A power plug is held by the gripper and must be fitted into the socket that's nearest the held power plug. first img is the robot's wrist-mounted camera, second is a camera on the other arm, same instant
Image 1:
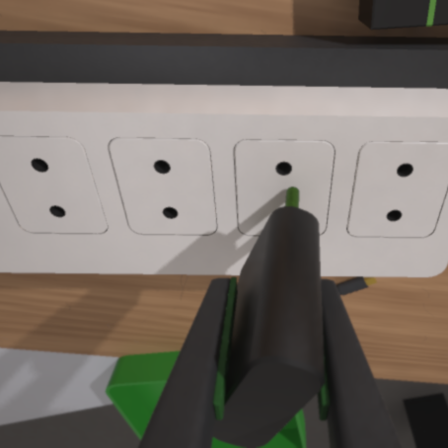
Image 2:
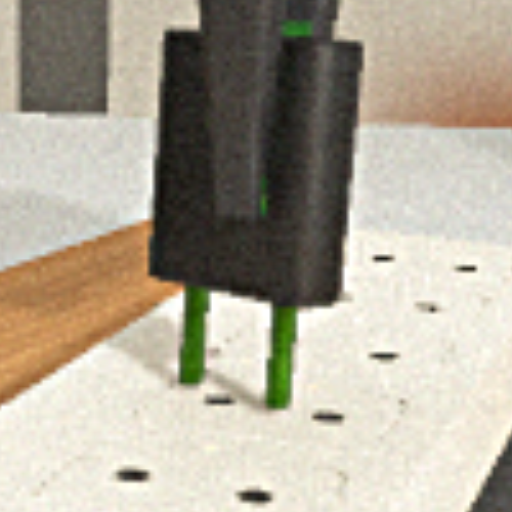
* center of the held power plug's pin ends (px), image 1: (281, 211)
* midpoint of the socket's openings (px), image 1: (283, 192)
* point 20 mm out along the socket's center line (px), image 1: (284, 234)
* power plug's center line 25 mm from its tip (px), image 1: (275, 268)
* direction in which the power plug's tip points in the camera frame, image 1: [0.08, -0.49, 0.87]
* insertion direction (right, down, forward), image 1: [0.00, -0.50, 0.87]
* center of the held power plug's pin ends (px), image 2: (232, 396)
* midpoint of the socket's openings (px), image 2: (272, 408)
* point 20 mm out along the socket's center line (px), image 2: (279, 293)
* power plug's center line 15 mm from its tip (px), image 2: (239, 308)
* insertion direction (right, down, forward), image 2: [-0.03, 0.96, 0.29]
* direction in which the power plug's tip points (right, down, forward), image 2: [-0.06, 0.97, 0.22]
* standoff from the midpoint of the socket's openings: 1 mm
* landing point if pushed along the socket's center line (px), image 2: (232, 402)
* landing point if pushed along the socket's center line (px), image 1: (281, 209)

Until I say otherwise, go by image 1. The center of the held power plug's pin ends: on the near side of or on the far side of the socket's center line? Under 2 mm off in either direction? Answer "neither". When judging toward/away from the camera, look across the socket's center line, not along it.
far side

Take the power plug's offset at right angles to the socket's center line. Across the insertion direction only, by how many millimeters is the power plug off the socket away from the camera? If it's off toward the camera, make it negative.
+7 mm

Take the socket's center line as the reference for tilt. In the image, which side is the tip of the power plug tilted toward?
Right

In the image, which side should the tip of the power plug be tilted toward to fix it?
Left

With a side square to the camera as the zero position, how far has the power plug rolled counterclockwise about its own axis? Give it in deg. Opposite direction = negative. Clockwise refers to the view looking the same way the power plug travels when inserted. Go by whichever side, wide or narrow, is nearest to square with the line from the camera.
-18.0

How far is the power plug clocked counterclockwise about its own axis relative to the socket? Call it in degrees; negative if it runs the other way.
-21.7

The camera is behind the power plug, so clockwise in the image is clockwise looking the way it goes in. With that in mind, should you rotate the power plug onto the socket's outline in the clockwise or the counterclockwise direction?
Rotate it in the counterclockwise direction.

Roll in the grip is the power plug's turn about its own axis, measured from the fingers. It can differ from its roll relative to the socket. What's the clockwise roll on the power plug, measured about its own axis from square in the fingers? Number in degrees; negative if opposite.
+21.7
